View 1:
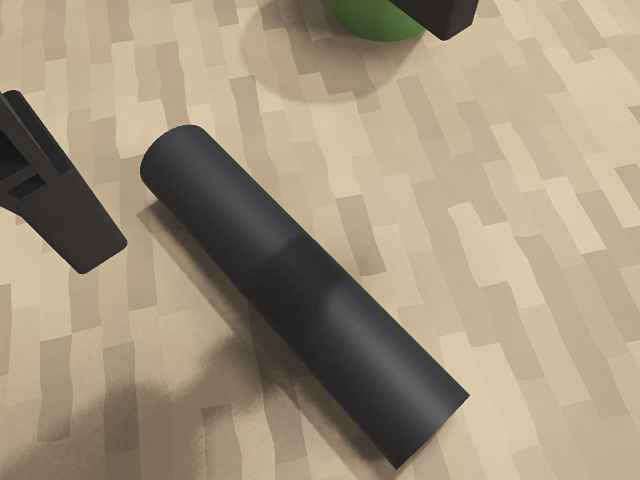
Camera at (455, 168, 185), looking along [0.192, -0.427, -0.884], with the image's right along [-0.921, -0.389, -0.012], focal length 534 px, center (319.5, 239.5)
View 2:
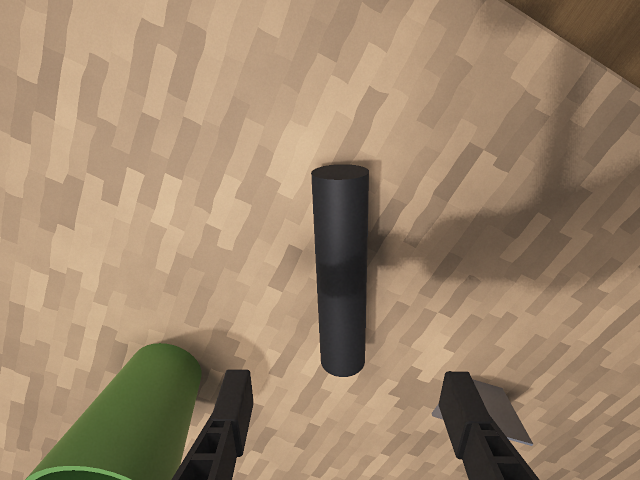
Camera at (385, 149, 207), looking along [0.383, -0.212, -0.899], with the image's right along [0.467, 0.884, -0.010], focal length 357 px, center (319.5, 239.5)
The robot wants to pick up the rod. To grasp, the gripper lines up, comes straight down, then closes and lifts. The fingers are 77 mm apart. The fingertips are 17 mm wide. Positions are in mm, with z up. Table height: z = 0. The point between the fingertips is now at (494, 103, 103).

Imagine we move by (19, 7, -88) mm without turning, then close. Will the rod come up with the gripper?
Yes.
